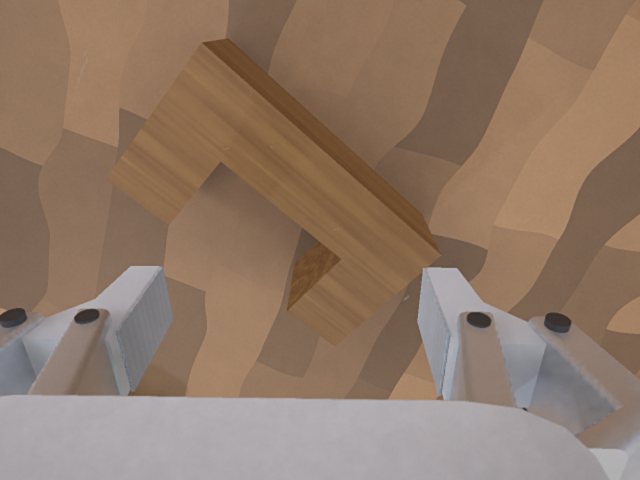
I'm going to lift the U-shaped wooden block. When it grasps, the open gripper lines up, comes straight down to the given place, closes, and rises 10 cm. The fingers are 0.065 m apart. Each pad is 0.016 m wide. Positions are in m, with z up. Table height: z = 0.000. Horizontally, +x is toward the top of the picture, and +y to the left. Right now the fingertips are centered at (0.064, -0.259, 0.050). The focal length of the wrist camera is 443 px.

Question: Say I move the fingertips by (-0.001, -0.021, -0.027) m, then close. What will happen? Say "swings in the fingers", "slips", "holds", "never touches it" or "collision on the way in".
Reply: holds
